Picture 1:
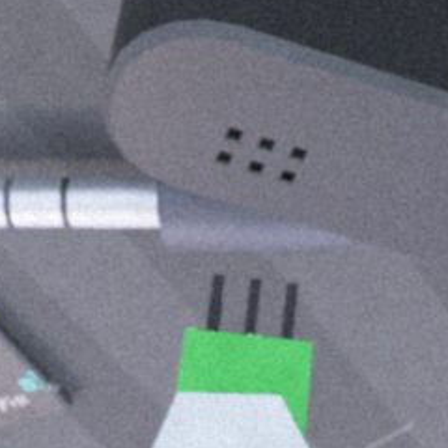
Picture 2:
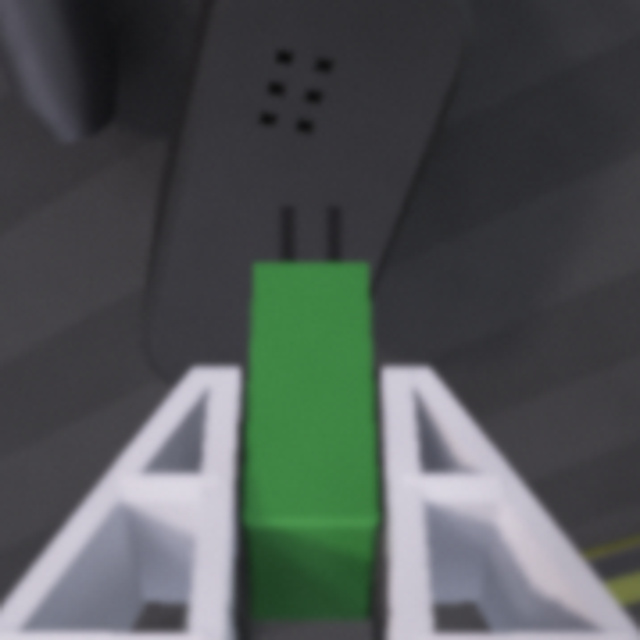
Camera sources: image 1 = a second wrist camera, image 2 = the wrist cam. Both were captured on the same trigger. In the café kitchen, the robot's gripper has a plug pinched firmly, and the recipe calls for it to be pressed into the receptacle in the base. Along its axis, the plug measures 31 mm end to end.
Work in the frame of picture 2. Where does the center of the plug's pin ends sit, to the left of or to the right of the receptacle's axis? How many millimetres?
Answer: right, 1 mm

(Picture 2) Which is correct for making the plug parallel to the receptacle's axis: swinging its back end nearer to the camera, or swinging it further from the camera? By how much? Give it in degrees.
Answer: 0°

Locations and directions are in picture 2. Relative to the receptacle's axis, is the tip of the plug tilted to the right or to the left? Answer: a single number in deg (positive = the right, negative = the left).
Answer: 0

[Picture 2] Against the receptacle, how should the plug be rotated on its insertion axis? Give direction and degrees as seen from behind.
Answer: Clockwise 14°

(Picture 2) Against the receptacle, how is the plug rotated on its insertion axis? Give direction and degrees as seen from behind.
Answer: Anticlockwise 14°

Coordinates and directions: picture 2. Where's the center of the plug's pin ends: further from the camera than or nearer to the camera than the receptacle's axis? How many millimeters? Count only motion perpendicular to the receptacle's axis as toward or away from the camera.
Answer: further, 1 mm

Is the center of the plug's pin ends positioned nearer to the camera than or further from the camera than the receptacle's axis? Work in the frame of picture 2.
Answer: further
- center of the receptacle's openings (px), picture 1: (261, 156)
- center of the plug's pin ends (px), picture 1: (254, 294)
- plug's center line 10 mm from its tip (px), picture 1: (244, 377)
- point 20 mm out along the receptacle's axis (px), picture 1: (243, 305)
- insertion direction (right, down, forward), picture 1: [0.10, -0.84, 0.53]
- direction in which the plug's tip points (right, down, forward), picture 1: [0.10, -0.84, 0.53]
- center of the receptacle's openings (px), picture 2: (295, 94)
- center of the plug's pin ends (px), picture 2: (311, 245)
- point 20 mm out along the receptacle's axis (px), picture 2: (293, 239)
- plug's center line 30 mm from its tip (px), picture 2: (311, 561)
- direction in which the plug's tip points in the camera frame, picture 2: [0.00, -0.80, 0.60]
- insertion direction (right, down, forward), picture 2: [0.00, -0.80, 0.60]
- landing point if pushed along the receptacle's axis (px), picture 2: (311, 102)
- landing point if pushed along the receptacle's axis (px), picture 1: (271, 148)

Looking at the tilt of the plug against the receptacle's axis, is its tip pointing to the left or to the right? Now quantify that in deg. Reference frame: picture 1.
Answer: 0°
